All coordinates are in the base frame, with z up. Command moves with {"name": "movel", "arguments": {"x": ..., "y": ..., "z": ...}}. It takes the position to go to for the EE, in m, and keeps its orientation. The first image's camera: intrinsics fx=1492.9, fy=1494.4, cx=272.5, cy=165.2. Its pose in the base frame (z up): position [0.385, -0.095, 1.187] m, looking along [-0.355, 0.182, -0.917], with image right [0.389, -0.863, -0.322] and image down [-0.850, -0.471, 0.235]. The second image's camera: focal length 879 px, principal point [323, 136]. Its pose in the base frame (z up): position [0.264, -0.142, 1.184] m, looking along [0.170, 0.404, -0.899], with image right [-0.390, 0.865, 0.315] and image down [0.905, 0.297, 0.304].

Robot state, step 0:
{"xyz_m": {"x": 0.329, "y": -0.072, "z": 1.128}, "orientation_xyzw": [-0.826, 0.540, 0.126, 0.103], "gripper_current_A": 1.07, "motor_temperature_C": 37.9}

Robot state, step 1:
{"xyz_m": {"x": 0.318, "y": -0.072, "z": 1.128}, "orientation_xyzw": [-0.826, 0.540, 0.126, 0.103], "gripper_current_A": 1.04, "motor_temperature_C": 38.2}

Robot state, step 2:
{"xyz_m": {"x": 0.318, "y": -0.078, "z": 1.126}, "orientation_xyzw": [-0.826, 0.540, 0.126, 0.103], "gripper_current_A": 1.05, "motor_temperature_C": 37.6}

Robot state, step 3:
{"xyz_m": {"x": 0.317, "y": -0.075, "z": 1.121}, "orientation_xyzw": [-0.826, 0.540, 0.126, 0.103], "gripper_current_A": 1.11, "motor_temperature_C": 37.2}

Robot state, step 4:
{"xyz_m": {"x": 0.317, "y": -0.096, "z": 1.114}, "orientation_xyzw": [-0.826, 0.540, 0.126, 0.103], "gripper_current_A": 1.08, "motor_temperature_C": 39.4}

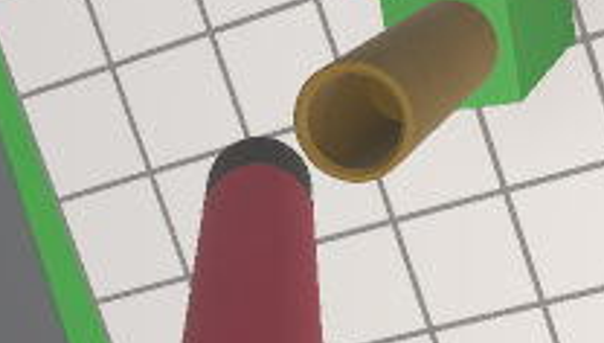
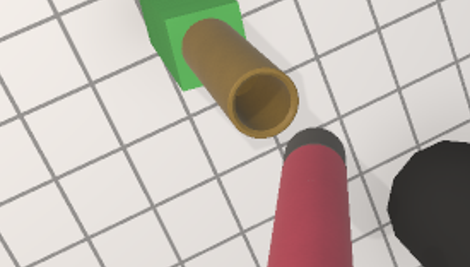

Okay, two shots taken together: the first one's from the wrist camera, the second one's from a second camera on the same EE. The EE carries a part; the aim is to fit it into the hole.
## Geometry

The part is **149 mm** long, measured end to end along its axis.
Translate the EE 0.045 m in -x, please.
{"name": "movel", "arguments": {"x": 0.272, "y": -0.096, "z": 1.114}}
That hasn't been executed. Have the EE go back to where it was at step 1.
{"name": "movel", "arguments": {"x": 0.318, "y": -0.072, "z": 1.128}}
